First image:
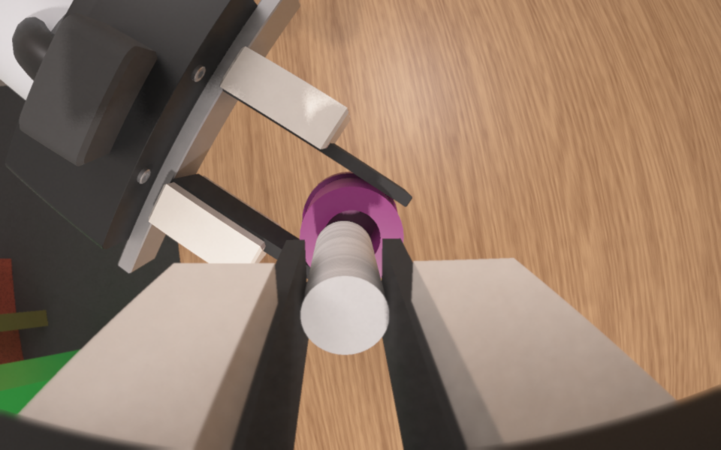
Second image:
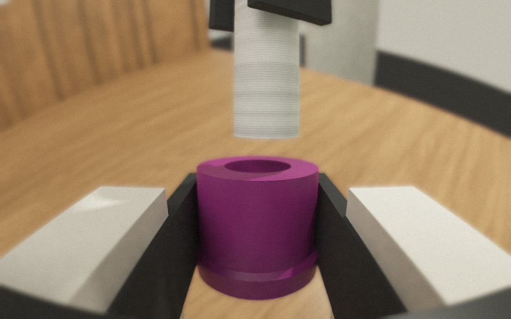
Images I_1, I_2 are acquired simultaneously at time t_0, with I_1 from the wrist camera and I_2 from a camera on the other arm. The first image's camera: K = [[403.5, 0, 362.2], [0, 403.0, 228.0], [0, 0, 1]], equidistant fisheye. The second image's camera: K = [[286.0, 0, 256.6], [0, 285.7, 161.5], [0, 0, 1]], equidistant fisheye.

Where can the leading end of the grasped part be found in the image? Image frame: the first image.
(343, 248)
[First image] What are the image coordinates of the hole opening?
(351, 238)
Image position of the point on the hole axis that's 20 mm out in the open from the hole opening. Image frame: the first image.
(353, 260)
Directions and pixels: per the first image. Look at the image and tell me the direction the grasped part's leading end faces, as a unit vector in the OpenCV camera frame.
[-0.05, -0.24, 0.97]
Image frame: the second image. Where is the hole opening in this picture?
(257, 165)
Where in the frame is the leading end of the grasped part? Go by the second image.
(266, 135)
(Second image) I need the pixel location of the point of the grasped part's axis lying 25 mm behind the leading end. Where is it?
(266, 32)
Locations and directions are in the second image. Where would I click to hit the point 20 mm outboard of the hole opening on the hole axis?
(258, 84)
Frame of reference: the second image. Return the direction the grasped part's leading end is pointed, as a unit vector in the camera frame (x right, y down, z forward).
[-0.01, 0.98, 0.19]
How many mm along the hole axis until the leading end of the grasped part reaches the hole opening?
7.7 mm
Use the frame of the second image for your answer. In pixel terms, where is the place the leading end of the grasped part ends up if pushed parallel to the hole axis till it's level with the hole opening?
(265, 166)
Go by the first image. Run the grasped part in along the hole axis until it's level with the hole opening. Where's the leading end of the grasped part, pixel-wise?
(343, 241)
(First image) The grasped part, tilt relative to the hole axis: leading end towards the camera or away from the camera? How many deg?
0.0°
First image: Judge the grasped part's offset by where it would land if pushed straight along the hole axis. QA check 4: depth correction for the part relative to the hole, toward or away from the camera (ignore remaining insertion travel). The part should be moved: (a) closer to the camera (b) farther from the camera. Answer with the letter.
a
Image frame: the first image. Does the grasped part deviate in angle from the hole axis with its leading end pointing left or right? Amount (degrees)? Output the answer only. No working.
0.0°
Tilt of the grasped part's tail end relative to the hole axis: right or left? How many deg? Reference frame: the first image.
0.0°
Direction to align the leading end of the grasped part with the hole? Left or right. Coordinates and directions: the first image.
right
